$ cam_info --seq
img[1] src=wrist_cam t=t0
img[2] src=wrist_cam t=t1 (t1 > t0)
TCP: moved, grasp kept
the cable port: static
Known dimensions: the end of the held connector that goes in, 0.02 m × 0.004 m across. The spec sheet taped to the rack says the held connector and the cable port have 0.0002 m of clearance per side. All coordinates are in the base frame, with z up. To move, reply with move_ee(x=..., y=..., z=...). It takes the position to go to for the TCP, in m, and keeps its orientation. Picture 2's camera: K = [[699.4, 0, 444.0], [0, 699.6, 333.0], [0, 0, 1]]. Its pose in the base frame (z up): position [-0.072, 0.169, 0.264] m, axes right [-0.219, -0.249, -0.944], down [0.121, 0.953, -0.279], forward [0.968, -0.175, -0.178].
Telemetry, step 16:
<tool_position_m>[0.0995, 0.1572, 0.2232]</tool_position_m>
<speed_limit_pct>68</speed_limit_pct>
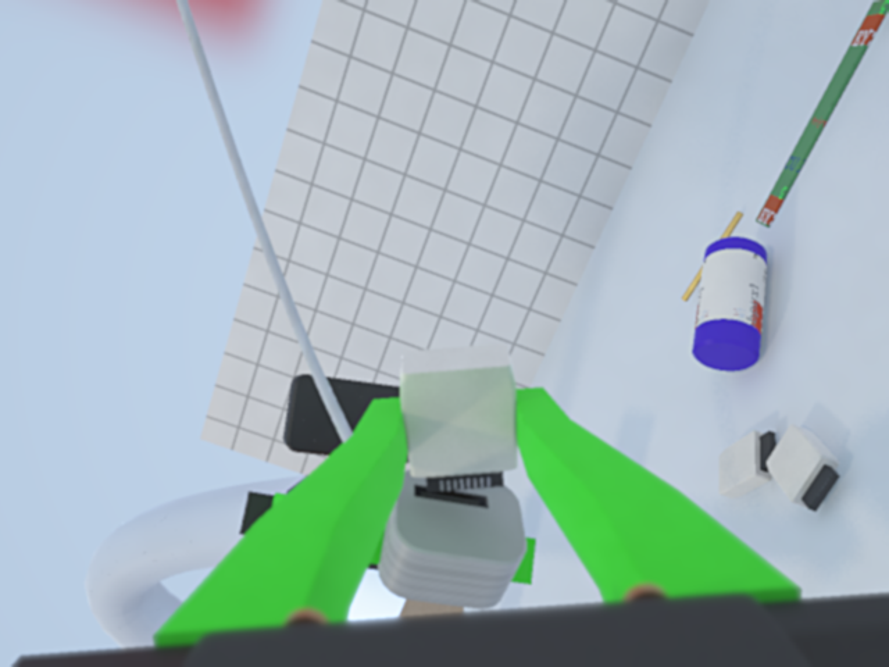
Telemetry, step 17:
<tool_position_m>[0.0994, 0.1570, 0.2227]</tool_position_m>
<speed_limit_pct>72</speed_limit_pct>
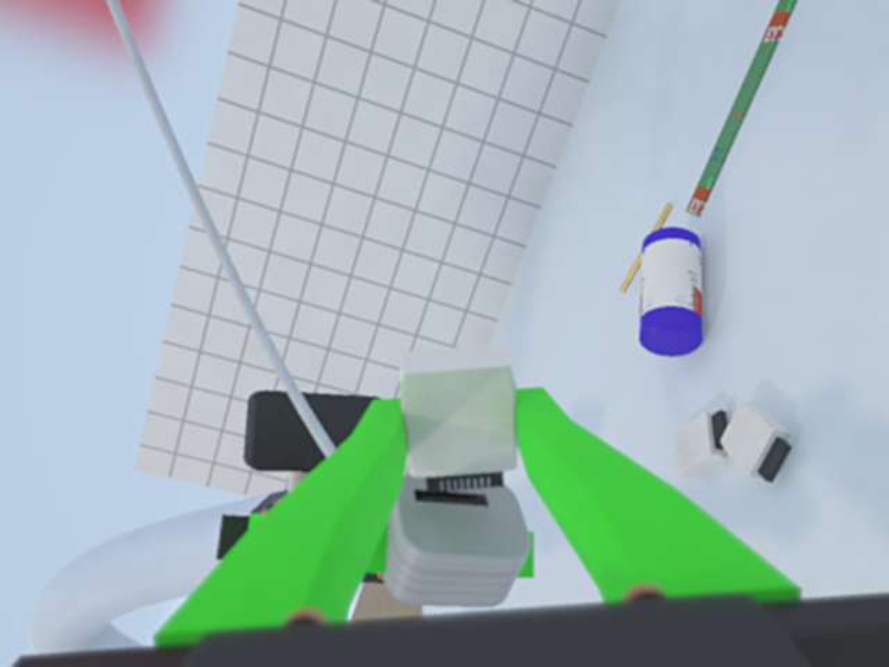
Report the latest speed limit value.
72%

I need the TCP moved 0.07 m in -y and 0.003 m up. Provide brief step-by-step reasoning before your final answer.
Now at [0.0994, 0.1570, 0.2227]
Move by [0.0000, -0.0700, 0.0030]
x: 0.0994 + 0.0000 = 0.0994
y: 0.1570 - 0.0700 = 0.0870
z: 0.2227 + 0.0030 = 0.2257
=> move_ee(x=0.0994, y=0.0870, z=0.2257)
